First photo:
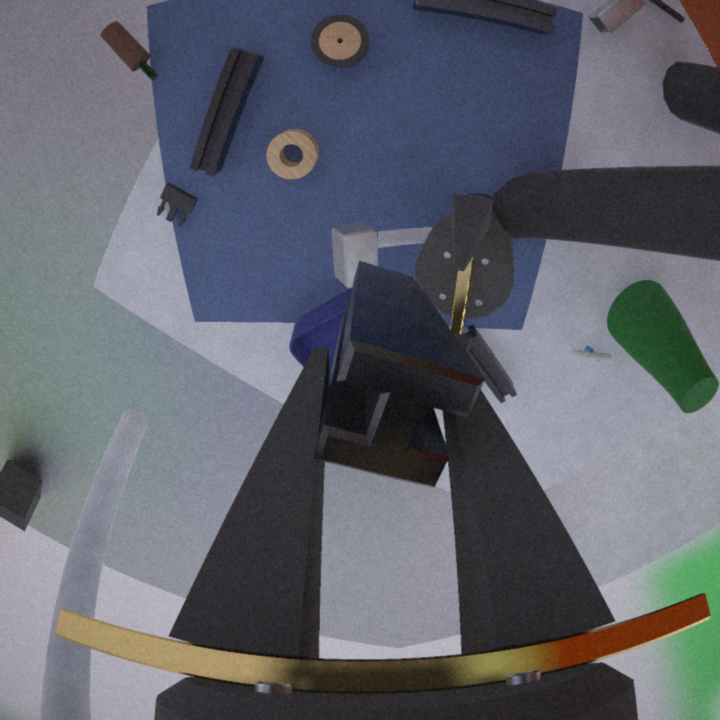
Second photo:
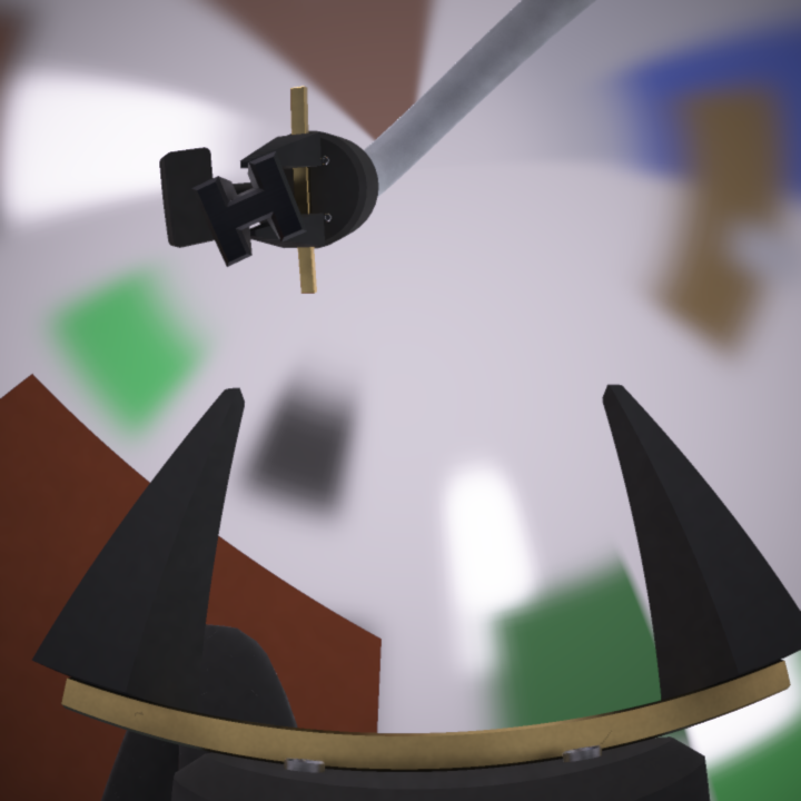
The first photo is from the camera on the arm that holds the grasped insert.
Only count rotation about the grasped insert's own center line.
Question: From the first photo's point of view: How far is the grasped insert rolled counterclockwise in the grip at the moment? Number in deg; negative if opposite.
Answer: -18
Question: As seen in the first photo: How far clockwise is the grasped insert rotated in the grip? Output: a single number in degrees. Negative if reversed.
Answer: +18
